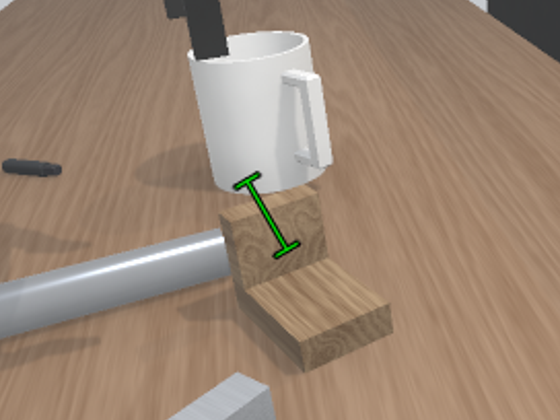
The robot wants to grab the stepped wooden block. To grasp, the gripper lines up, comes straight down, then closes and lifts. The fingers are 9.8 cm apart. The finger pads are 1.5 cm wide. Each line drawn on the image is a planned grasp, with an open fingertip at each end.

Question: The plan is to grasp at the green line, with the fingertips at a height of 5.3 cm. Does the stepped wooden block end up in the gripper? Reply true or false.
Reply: true
